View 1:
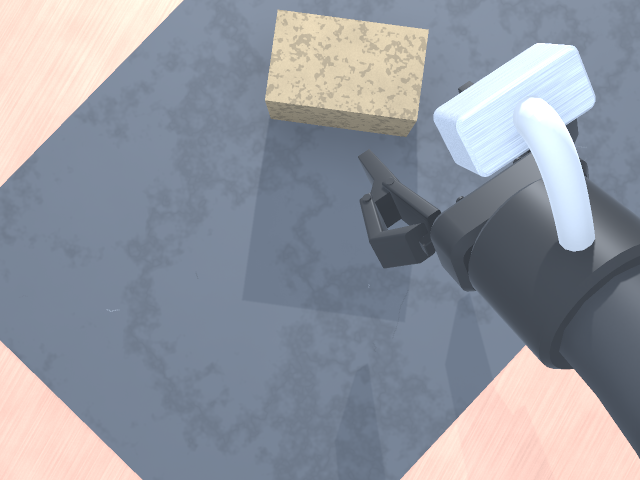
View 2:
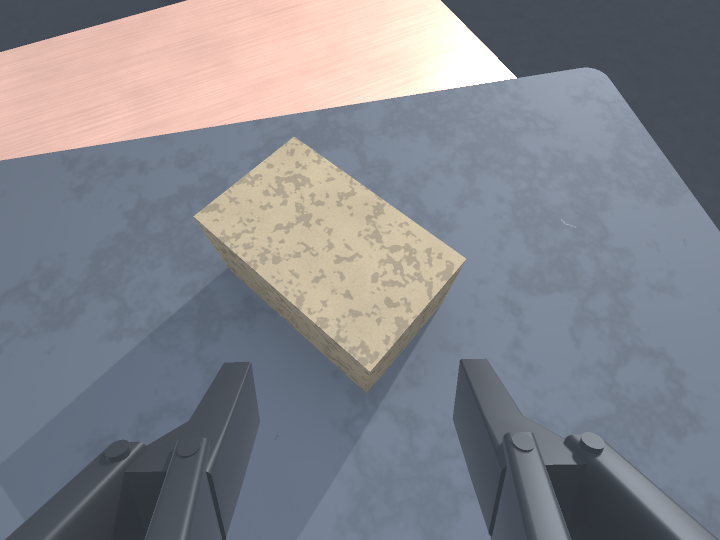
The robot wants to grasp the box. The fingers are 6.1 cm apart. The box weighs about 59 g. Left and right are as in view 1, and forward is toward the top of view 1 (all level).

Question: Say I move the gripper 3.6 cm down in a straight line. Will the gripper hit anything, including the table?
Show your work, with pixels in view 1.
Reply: Path of the gripper's tip: [418, 132] to [410, 144]
Height above the table: 5.3 cm to 1.7 cm
Nothing is in the way.
Answer: No
